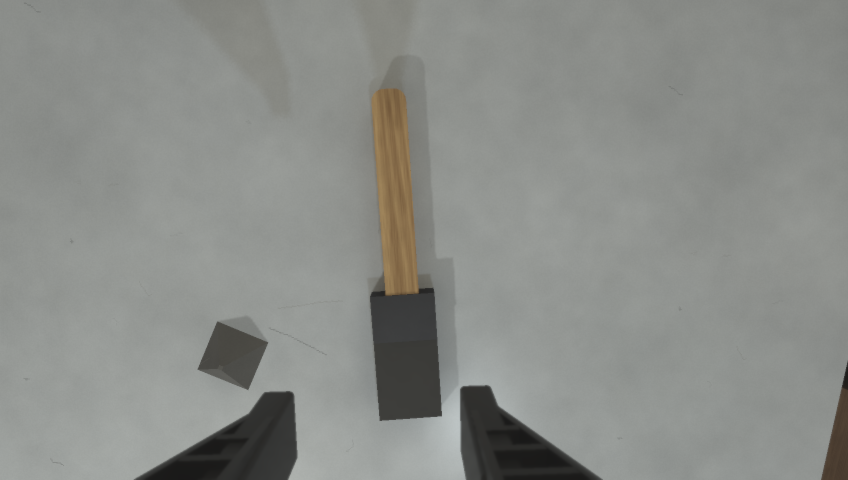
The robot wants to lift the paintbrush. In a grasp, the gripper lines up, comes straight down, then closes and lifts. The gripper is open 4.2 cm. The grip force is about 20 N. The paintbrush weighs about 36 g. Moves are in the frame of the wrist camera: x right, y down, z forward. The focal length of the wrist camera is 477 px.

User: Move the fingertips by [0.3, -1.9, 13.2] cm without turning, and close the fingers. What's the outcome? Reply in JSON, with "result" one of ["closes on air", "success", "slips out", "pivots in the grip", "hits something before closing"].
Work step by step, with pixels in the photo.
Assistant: Open fingertips: [368, 293] and [447, 291]
Their height above the table: 1.6 cm
Way in: clear.
Between the pads: nothing. They close 0.3 cm short of it.
Answer: {"result": "closes on air"}
